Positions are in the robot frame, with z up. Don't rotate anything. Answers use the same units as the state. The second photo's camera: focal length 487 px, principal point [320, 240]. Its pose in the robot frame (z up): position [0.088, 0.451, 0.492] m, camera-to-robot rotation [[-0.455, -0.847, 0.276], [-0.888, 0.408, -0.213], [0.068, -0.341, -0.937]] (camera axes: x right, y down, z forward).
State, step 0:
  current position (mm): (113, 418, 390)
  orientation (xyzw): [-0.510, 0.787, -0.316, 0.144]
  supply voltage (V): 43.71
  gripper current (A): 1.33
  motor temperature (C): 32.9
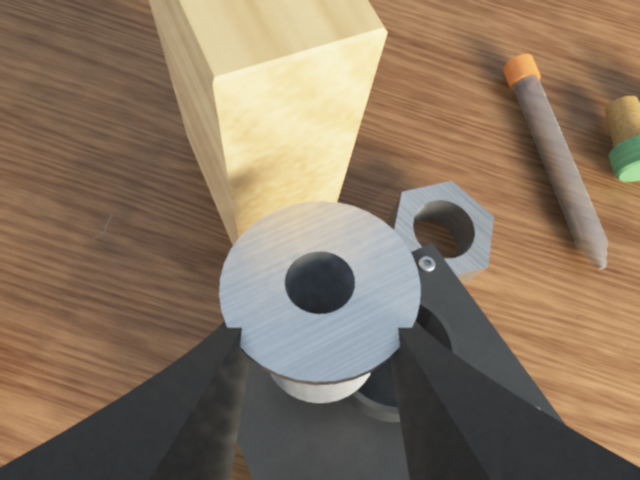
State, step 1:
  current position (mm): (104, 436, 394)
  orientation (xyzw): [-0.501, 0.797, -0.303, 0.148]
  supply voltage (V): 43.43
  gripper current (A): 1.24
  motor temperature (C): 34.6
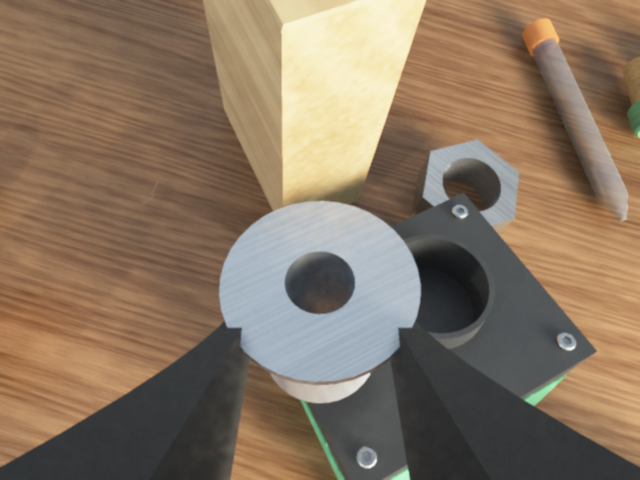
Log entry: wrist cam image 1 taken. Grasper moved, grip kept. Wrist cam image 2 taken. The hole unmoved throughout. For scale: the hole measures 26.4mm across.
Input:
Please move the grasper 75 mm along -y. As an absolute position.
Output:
(104, 361, 394)
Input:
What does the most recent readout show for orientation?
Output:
[-0.501, 0.797, -0.303, 0.148]
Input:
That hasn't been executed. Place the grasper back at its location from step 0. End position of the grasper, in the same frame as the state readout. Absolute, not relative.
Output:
(113, 418, 390)
